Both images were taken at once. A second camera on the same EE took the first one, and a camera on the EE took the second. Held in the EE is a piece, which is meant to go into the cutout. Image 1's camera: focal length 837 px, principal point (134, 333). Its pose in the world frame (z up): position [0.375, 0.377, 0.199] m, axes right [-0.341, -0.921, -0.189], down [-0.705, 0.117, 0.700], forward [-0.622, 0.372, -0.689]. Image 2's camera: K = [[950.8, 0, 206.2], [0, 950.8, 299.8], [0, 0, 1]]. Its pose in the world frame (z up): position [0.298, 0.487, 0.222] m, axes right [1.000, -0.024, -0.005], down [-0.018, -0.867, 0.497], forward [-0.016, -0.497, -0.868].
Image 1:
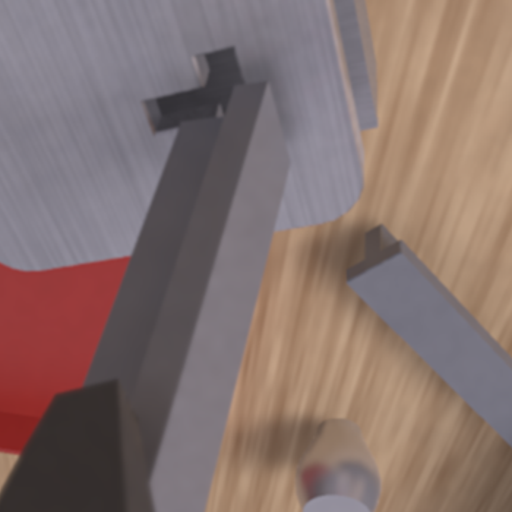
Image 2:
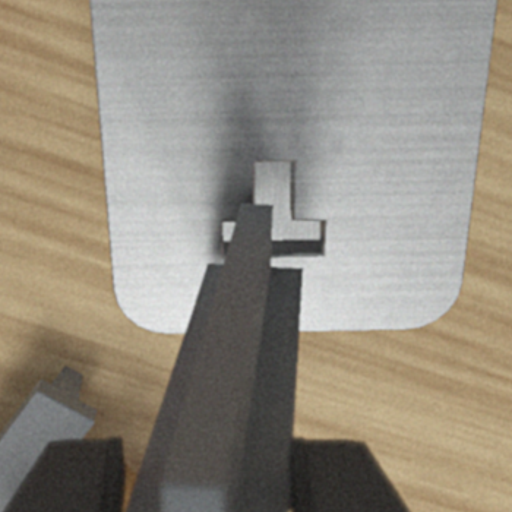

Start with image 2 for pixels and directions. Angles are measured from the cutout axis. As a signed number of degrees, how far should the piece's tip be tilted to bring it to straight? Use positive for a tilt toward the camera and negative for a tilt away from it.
+8°
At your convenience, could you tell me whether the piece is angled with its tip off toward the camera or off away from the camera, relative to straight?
Away
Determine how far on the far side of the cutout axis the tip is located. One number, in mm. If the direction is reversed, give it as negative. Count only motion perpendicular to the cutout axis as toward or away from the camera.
5.5
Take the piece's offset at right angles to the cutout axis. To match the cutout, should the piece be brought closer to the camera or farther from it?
Closer
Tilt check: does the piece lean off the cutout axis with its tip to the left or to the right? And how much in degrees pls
5° right
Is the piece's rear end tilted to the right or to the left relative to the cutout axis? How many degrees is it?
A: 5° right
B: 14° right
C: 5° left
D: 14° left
C
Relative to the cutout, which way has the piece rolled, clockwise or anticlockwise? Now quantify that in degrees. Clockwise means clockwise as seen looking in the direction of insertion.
1° clockwise
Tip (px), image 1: (232, 127)
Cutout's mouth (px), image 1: (196, 107)
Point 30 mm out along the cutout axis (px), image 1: (169, 210)
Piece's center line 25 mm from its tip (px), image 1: (199, 230)
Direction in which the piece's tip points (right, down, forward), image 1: [0.27, -0.78, 0.57]
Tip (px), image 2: (255, 249)
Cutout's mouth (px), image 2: (273, 210)
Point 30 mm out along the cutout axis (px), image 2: (285, 294)
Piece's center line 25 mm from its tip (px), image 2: (244, 304)
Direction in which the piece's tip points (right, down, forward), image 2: [0.11, -0.38, 0.92]
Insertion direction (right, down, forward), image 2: [0.00, -0.50, 0.87]
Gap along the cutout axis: 3.5 mm
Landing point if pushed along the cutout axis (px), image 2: (254, 240)
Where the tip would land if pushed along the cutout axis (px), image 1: (234, 116)
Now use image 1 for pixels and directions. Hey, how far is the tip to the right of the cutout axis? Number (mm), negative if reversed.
6.8
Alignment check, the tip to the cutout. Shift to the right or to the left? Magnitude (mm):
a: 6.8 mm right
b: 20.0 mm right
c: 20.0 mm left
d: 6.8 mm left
d
